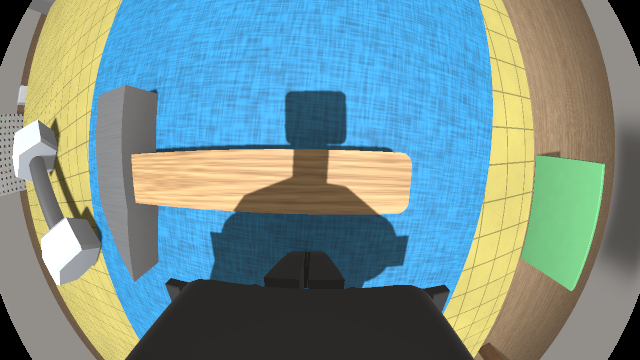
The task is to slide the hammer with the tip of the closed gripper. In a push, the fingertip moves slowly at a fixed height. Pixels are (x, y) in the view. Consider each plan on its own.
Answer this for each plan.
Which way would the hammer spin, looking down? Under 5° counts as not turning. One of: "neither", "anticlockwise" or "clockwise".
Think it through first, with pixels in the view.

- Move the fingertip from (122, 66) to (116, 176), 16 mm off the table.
Center of mass: (132, 170)
Looking along the push, its line passes 20 mm right of the center of mass.
Pushing on the right turns it counterclockwise.
Answer: anticlockwise

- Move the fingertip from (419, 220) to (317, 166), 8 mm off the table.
Center of mass: (132, 170)
Looking along the push, its line passes 54 mm right of the center of mass.
Pushing on the right turns it counterclockwise.
Answer: anticlockwise

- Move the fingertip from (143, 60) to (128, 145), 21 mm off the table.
Center of mass: (132, 170)
Looking along the push, its line passes 1 mm left of the center of mass.
That leaves almost no lever to turn it.
Answer: neither
